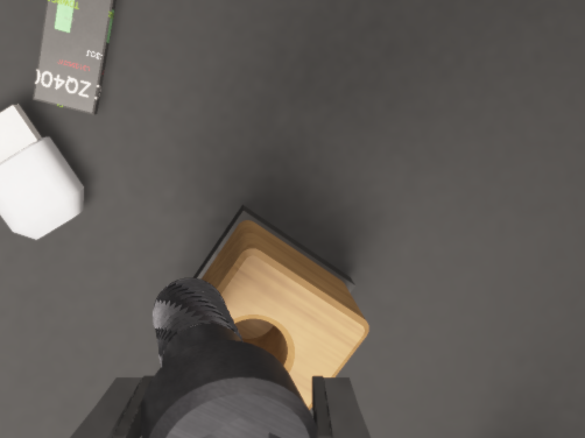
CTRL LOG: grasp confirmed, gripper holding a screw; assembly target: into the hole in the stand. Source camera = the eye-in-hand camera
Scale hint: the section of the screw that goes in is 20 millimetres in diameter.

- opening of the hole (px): [252, 354]
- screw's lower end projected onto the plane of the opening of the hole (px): [190, 299]
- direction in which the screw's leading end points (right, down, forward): [-0.24, -0.35, 0.91]
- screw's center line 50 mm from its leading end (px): [216, 398]
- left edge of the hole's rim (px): [217, 354]

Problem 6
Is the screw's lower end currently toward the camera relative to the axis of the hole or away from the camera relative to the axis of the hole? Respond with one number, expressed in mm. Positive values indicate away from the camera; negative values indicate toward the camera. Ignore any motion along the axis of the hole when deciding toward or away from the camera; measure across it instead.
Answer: -17

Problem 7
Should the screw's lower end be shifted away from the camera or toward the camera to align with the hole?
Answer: away
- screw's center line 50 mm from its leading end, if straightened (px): [177, 392]
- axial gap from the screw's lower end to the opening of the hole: 10 mm
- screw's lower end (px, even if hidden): [189, 310]
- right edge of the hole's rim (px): [288, 354]

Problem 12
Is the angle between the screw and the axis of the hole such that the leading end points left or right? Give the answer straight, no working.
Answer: left

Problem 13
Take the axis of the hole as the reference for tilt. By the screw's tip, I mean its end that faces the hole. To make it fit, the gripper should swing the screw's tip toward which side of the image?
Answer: Right
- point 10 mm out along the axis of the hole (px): [254, 368]
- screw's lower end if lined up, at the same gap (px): [254, 367]

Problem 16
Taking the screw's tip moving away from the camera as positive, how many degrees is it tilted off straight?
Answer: -2°

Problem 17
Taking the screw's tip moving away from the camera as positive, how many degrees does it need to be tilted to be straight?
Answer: 2°
